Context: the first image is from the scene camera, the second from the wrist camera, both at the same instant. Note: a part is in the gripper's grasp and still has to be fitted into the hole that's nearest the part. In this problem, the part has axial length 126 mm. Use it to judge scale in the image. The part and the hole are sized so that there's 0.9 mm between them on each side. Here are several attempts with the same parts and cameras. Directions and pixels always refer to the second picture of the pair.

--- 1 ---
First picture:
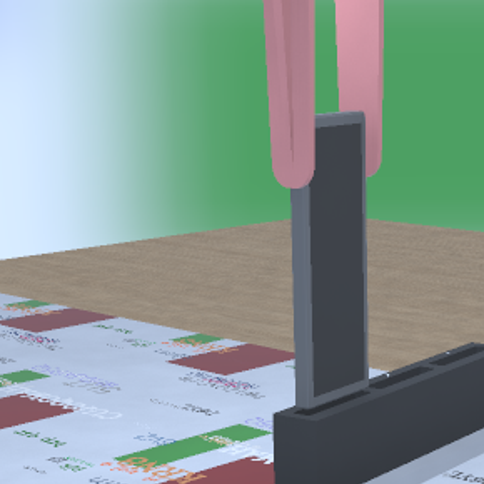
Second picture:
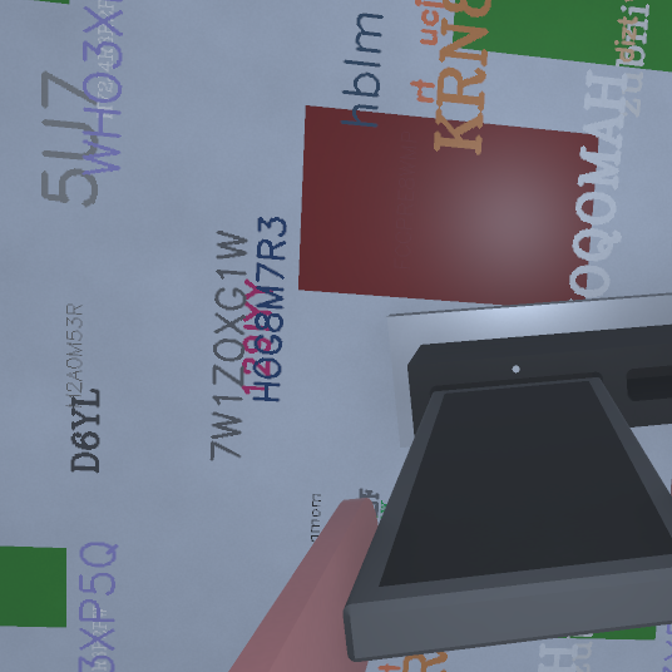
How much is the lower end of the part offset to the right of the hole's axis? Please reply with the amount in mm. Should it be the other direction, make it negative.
0
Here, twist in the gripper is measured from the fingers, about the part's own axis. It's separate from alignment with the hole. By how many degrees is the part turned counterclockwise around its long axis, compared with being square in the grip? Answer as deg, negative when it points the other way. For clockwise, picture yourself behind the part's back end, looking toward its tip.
0
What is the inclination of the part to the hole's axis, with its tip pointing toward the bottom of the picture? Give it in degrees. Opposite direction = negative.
0
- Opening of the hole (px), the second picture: (518, 395)

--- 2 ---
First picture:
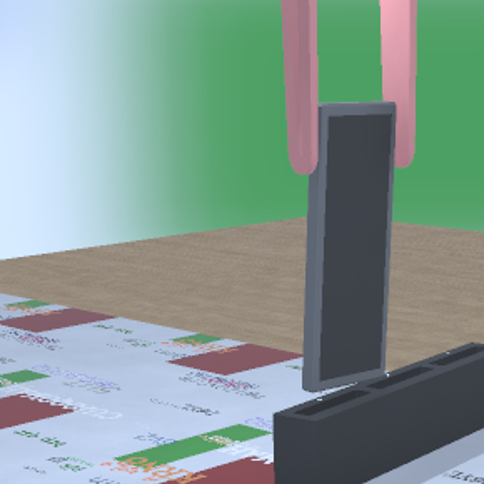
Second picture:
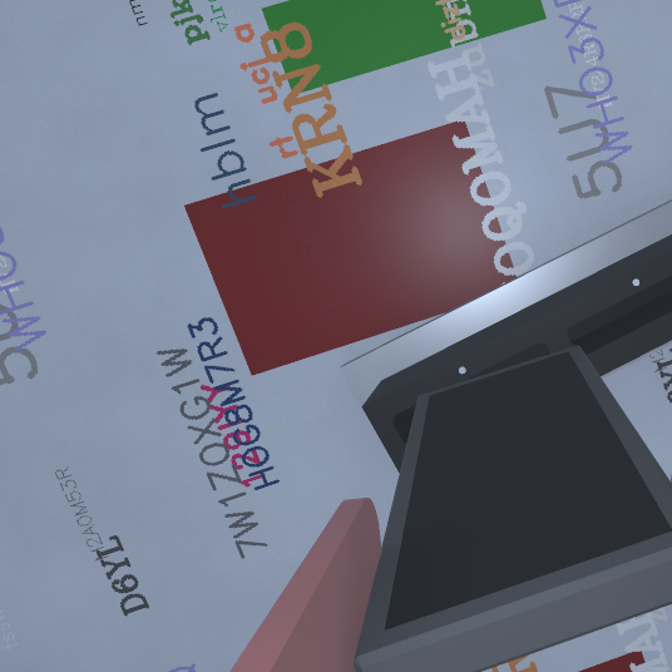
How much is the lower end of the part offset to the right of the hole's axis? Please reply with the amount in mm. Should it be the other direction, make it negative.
8
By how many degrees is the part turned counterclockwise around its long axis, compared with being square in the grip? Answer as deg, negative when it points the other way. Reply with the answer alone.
13
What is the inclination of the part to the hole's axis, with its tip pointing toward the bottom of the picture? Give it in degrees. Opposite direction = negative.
-2
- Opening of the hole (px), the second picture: (474, 393)

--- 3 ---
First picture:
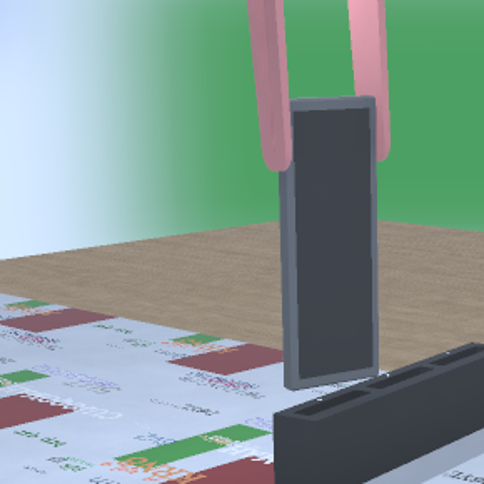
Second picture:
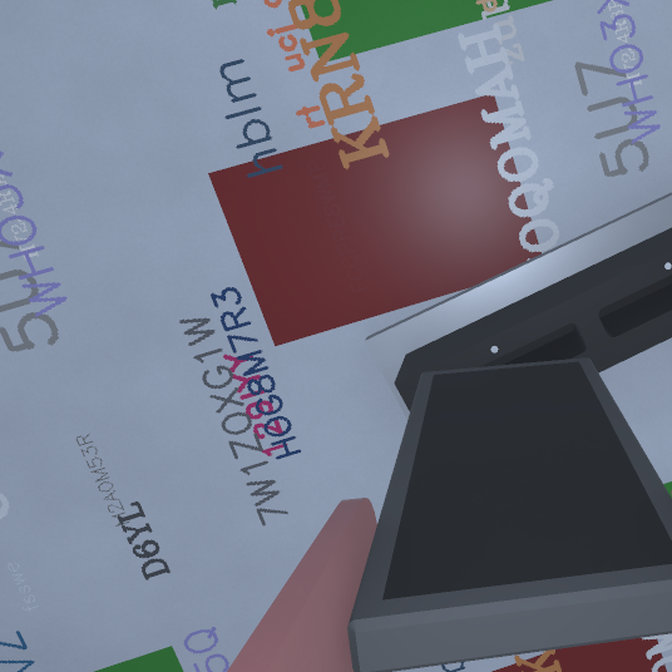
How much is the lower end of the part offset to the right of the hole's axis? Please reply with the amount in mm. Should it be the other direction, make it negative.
0
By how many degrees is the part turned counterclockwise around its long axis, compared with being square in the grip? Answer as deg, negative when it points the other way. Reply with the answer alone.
0
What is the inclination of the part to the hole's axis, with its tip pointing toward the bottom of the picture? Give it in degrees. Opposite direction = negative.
0
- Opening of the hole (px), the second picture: (506, 372)

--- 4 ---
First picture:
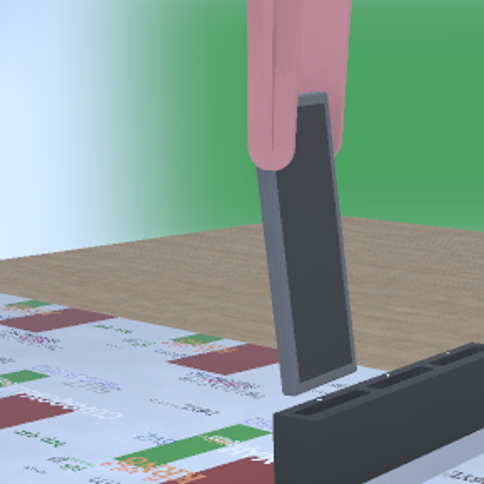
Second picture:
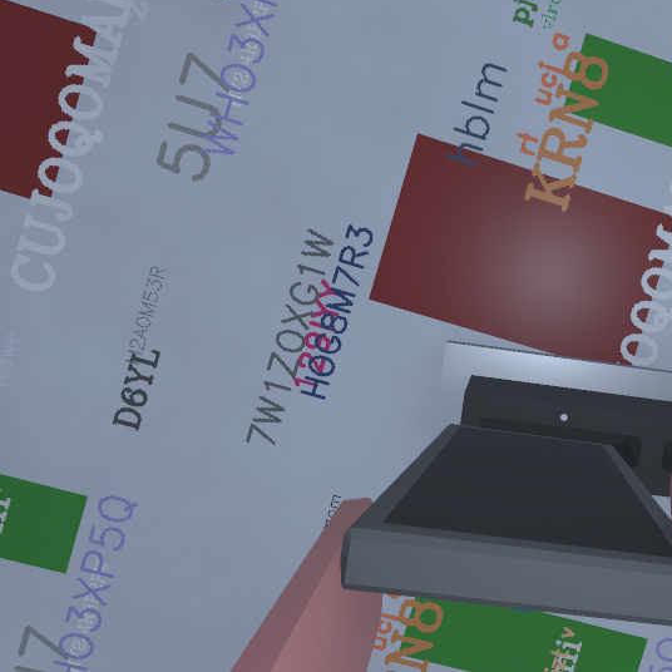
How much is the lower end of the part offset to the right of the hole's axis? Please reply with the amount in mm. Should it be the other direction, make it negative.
-9
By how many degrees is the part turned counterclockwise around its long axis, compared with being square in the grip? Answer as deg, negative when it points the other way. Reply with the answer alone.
-13
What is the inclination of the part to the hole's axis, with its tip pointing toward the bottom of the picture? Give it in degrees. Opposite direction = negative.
5
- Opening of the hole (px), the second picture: (560, 442)

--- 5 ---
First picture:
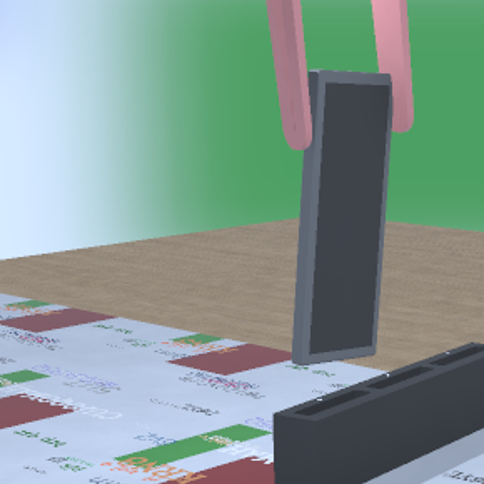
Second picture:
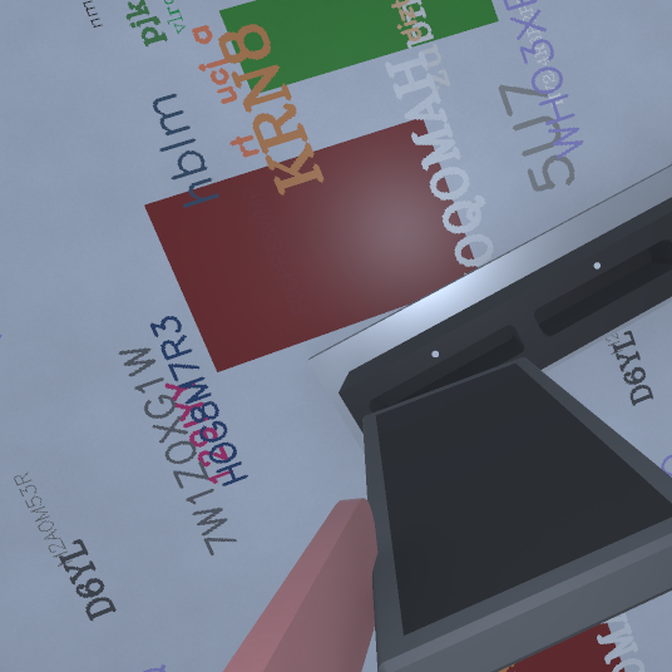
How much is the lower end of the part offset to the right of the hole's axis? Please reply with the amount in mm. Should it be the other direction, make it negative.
0
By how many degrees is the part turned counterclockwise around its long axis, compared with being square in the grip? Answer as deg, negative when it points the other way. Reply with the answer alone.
14
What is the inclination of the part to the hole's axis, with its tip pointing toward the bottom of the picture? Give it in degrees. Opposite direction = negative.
-1
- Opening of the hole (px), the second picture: (448, 375)
